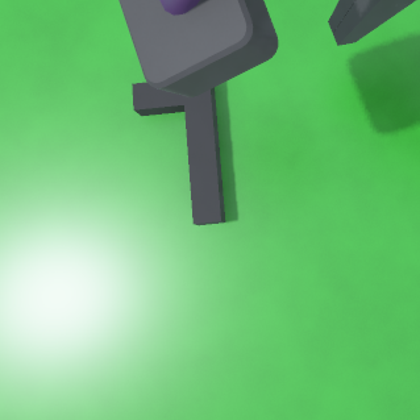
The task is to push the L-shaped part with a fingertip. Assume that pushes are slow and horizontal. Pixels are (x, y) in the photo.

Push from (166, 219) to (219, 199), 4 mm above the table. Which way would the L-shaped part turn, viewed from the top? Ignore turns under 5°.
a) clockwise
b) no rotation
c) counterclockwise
c
